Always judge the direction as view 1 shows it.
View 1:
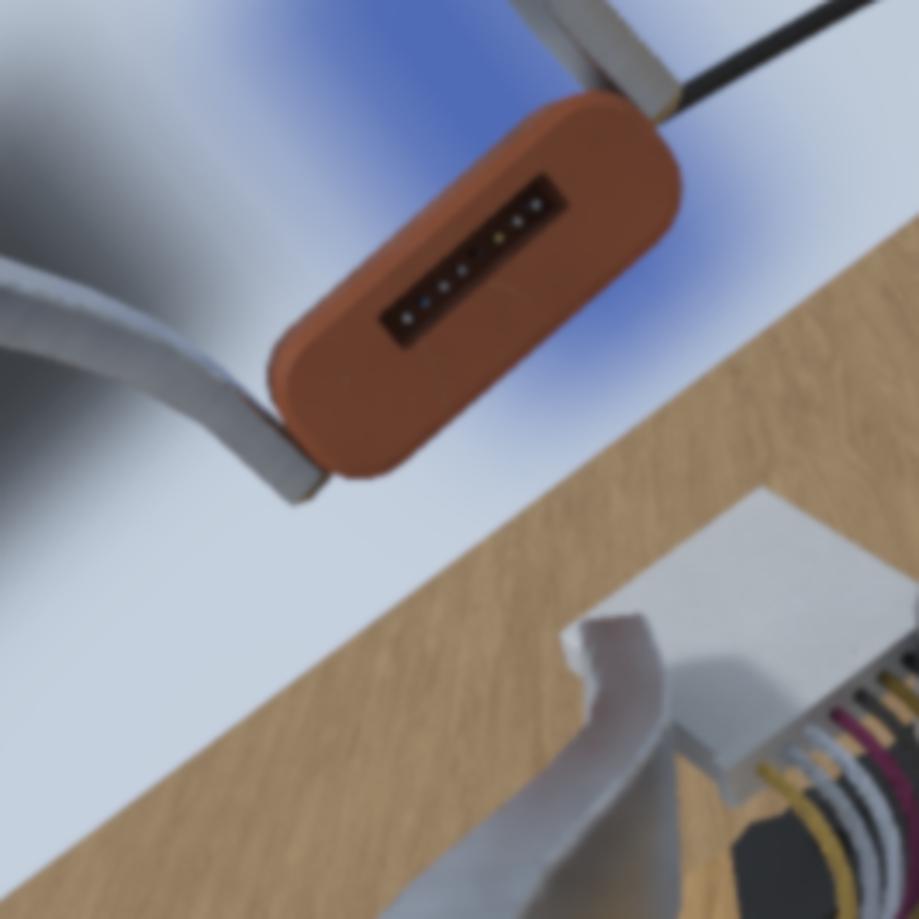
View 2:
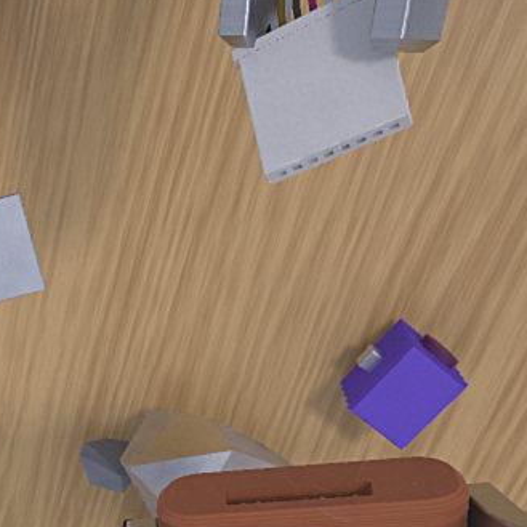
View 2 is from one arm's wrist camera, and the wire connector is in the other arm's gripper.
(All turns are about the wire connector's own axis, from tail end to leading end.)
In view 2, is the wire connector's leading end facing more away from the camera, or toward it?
Toward
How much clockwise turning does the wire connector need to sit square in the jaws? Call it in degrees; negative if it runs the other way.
11
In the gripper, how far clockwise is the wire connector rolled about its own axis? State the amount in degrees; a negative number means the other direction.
-11
